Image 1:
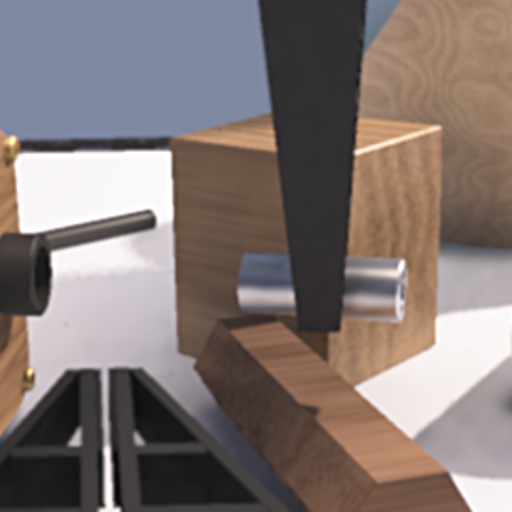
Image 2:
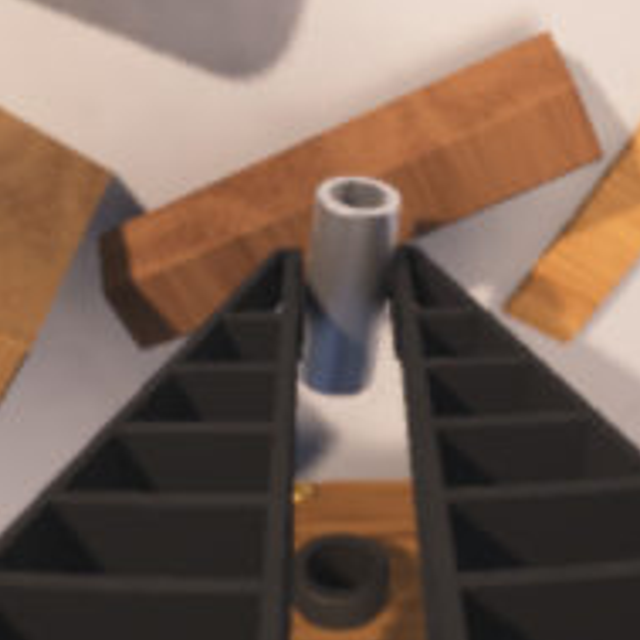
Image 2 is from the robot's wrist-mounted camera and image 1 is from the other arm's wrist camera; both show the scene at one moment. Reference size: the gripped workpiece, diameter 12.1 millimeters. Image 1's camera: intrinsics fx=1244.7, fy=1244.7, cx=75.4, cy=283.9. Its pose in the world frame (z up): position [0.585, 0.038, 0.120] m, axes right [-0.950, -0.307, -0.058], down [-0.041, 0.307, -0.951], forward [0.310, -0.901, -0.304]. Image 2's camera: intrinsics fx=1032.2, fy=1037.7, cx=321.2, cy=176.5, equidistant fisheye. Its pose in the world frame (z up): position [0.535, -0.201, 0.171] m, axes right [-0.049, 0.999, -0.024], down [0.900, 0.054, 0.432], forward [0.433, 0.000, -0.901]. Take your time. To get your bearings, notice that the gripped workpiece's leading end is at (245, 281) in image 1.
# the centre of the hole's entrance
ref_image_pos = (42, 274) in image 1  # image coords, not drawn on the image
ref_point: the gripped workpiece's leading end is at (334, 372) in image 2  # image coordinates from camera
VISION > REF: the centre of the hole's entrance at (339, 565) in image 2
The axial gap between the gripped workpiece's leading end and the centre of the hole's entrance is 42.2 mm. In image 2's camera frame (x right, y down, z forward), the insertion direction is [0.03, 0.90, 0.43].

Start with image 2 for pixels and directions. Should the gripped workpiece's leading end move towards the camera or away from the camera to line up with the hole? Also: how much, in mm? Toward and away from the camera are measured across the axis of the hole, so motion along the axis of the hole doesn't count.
Towards, 0.9 mm
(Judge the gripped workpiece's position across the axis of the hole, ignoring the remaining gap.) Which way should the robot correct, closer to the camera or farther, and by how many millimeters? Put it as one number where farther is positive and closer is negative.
-0.9 mm
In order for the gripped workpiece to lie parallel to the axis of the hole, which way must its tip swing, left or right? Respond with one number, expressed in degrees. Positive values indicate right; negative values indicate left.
8
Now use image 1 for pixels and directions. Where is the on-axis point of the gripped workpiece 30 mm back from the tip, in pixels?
(399, 290)
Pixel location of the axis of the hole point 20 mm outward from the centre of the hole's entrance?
(136, 276)
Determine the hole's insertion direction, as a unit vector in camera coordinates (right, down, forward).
[-0.97, -0.02, 0.24]
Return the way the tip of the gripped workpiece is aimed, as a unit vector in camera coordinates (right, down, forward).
[-0.93, -0.06, 0.36]
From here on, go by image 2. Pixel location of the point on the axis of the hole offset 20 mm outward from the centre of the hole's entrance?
(337, 483)
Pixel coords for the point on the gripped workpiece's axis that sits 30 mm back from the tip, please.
(358, 199)
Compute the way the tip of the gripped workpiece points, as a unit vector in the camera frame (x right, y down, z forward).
[-0.11, 0.90, 0.43]
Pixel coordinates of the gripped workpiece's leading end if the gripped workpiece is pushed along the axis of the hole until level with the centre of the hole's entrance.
(339, 561)
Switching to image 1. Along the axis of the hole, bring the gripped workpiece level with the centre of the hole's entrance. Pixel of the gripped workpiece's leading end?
(42, 278)
